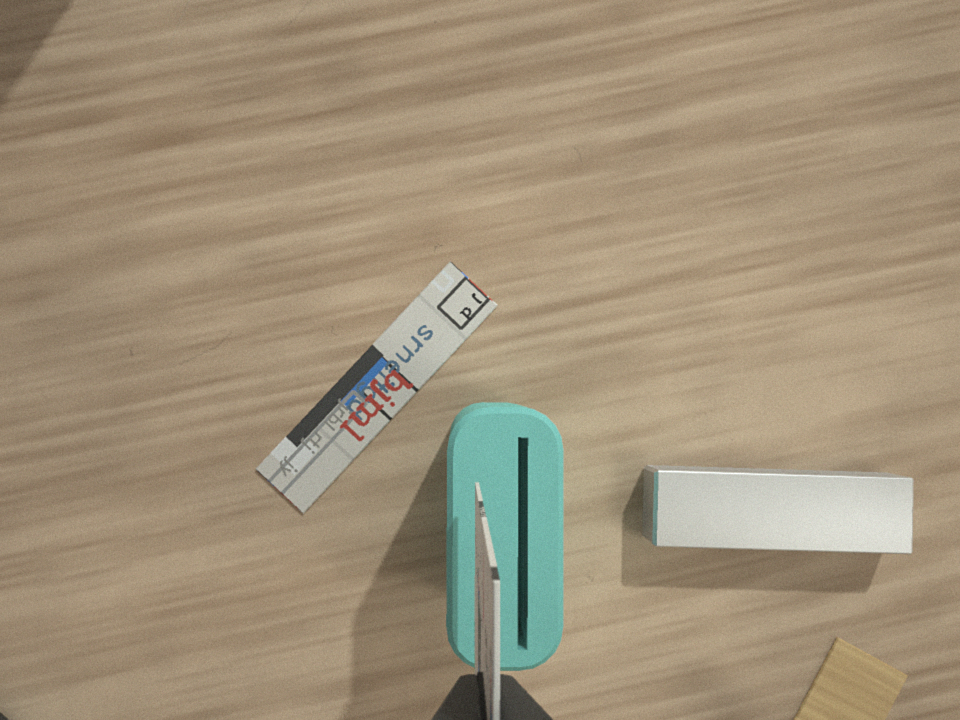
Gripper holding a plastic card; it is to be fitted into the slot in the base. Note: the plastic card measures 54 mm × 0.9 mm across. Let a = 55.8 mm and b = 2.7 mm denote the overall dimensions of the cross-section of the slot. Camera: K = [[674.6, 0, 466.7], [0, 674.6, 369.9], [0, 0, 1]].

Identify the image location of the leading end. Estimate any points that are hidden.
(476, 590)
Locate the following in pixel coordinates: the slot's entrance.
(522, 543)
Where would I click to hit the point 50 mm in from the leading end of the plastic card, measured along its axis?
(484, 676)
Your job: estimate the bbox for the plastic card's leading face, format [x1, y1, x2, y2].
[474, 487, 478, 693]
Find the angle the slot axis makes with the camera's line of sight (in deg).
14.1 degrees
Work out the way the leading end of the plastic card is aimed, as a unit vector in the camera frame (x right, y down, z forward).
[-0.01, 0.02, 1.00]
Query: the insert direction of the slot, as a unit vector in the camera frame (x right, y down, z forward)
[-0.01, 0.02, 1.00]
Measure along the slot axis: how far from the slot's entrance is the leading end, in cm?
Unclear from nearly end-on: about 0.50 to 2.40 cm. A side view would help.
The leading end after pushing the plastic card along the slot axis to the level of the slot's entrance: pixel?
(475, 581)
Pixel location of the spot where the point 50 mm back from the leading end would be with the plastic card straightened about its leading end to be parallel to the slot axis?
(484, 676)
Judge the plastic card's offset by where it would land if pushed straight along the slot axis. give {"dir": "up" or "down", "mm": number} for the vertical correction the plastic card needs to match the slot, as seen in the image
{"dir": "up", "mm": 9.8}
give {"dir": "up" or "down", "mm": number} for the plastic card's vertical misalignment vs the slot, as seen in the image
{"dir": "down", "mm": 9.8}
